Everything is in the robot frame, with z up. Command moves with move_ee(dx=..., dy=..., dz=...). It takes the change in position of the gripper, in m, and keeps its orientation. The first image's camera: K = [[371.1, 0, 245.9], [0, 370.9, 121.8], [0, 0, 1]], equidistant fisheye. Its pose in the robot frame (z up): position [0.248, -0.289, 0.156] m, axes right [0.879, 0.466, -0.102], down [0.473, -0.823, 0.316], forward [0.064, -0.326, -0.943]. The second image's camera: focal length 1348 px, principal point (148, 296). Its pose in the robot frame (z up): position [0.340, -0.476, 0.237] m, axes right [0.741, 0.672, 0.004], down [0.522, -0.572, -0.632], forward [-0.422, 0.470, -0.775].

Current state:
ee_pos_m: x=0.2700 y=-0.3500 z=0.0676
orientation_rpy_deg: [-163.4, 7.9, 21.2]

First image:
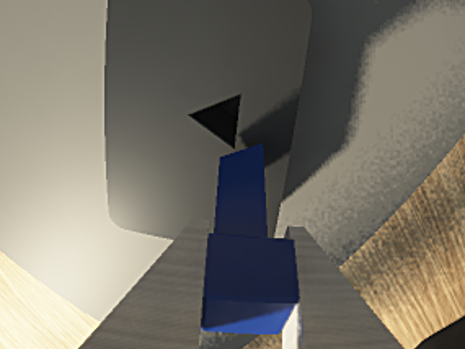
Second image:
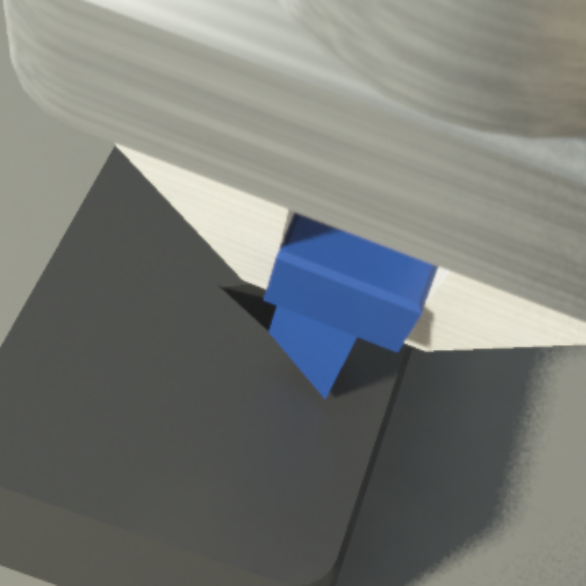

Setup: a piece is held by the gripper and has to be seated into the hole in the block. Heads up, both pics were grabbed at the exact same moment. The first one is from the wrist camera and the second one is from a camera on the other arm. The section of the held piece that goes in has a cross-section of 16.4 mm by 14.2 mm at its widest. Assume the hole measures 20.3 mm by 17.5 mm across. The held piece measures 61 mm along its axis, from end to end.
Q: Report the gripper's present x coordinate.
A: 0.2700 m
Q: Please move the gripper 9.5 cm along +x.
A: move_ee(dx=0.0950, dy=0.0000, dz=0.0000)
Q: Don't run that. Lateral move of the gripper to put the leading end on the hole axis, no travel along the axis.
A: move_ee(dx=-0.0143, dy=0.0070, dz=0.0000)
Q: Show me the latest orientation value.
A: [-163.4, 7.9, 21.2]
